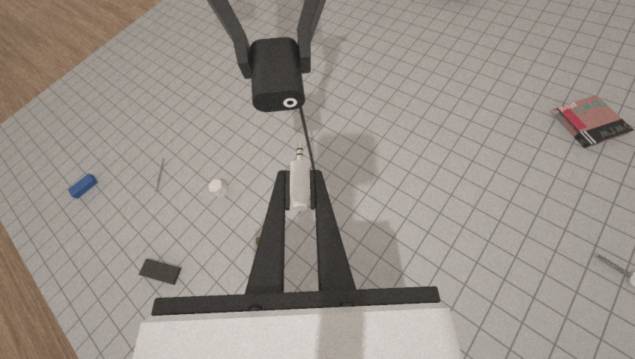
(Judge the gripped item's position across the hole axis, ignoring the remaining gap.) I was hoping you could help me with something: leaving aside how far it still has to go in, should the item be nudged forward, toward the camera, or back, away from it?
forward
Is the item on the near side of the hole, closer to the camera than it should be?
No
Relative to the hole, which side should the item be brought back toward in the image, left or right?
Left
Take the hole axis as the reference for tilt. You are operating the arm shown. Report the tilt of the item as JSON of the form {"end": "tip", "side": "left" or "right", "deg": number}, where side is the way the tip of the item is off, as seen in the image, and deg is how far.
{"end": "tip", "side": "right", "deg": 5}
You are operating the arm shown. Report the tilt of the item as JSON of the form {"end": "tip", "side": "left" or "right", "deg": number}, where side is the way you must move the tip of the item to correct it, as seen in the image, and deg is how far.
{"end": "tip", "side": "left", "deg": 5}
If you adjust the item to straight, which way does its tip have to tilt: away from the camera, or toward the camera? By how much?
Toward the camera, 6 degrees
